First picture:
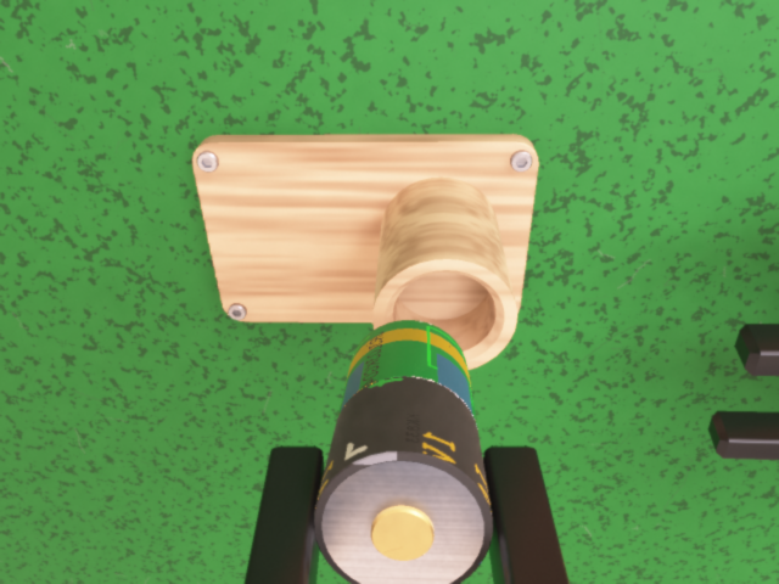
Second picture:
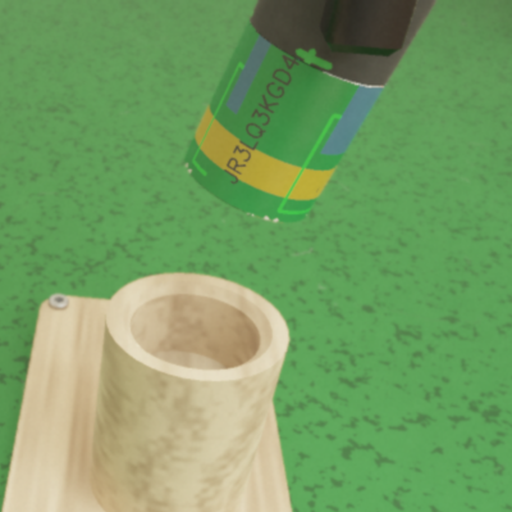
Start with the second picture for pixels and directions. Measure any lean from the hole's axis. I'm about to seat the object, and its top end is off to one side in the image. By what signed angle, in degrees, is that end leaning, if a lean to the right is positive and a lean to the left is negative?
16°
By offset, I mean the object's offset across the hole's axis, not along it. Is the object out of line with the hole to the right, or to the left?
right
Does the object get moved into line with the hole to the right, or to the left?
left
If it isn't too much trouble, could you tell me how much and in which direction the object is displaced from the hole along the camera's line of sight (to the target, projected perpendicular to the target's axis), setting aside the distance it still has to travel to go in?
9.8 mm away from the camera
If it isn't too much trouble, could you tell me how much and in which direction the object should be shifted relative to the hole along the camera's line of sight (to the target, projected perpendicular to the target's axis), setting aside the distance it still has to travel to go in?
9.8 mm toward the camera
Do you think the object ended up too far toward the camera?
No
